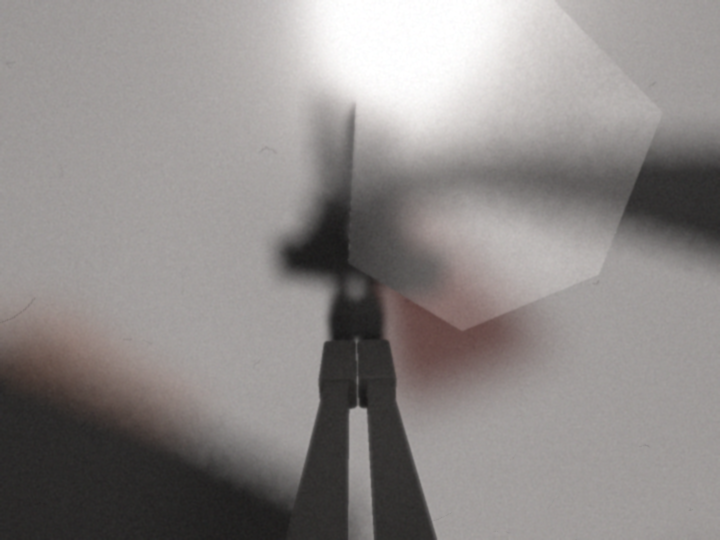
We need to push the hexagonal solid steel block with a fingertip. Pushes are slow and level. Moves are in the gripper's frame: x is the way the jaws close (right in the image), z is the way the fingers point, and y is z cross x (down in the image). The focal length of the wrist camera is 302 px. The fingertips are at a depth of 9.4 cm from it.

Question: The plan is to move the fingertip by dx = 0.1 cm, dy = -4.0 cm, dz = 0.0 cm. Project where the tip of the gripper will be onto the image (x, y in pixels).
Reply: [359, 227]

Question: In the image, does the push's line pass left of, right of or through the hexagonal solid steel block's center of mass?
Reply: Left of it

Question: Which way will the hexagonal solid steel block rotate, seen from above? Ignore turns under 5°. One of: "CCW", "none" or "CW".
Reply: CW

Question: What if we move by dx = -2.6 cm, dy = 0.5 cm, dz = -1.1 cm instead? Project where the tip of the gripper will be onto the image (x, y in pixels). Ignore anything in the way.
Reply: [263, 397]

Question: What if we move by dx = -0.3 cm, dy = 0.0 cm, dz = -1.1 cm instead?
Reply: [346, 380]
